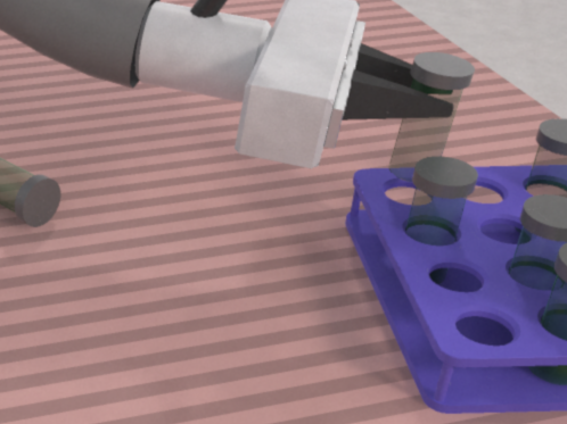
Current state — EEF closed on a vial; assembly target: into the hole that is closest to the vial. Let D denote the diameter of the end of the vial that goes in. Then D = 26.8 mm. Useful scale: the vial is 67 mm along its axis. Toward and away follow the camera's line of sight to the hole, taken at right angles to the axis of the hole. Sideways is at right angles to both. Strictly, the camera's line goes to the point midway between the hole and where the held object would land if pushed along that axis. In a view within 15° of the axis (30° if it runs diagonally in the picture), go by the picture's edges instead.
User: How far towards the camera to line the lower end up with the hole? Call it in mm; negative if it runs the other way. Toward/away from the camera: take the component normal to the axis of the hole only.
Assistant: 0.6

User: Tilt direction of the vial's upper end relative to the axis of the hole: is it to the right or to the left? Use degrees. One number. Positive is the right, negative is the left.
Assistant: 4

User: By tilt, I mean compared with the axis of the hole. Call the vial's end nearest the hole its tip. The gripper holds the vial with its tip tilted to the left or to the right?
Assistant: The tip is tilted to the left.

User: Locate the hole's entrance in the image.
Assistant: (409, 191)

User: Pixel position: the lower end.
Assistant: (411, 172)

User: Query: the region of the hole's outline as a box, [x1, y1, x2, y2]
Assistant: [385, 179, 433, 203]

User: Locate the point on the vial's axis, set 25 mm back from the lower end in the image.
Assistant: (423, 134)

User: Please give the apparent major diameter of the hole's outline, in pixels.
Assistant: 49 px

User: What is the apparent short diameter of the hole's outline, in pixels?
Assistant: 23 px

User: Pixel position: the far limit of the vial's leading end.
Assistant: (413, 163)

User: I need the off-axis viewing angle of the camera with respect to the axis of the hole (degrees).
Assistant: 61 deg

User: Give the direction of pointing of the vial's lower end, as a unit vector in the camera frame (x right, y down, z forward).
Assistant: [-0.07, 0.79, 0.60]

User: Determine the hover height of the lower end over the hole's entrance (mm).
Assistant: 12.0 mm

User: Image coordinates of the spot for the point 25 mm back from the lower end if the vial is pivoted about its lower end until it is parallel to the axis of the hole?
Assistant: (419, 133)

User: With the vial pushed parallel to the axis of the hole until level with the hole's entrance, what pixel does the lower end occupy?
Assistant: (407, 190)

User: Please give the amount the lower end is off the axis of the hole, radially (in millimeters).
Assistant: 1.3 mm
